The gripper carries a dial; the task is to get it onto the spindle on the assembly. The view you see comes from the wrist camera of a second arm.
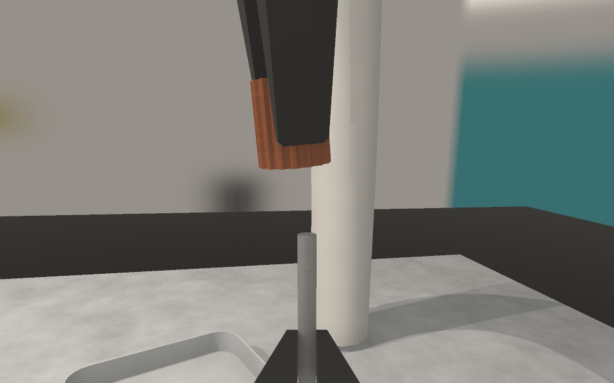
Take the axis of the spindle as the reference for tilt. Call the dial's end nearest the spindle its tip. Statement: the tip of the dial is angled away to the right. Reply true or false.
true
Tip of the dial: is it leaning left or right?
Right.
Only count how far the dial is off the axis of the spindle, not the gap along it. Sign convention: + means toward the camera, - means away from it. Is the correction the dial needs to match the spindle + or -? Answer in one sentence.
The correction is +.
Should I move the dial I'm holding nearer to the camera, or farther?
I should move it nearer.
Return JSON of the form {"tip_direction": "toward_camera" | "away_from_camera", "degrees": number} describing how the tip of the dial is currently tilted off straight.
{"tip_direction": "away_from_camera", "degrees": 3}
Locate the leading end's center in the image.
(294, 164)
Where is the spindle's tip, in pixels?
(307, 234)
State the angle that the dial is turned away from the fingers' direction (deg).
0°
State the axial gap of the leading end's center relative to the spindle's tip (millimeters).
18.8 mm
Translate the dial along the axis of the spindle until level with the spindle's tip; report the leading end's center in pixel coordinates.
(295, 227)
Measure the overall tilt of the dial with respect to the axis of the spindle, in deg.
5°
